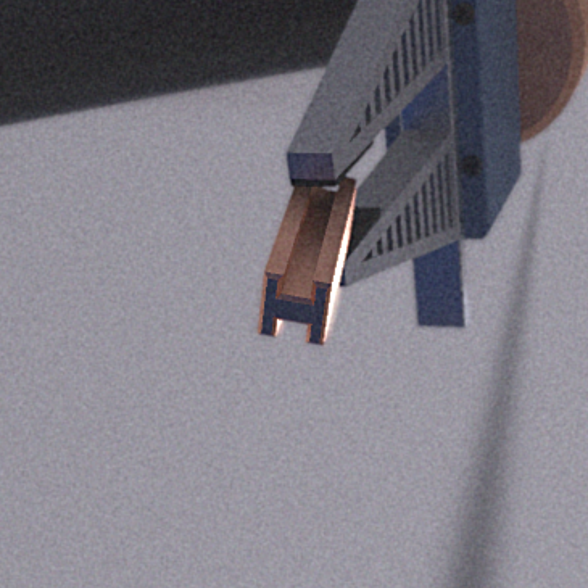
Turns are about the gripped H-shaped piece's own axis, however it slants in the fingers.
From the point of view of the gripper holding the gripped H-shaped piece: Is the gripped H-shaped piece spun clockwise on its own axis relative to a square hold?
No
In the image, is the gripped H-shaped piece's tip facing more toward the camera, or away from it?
Toward
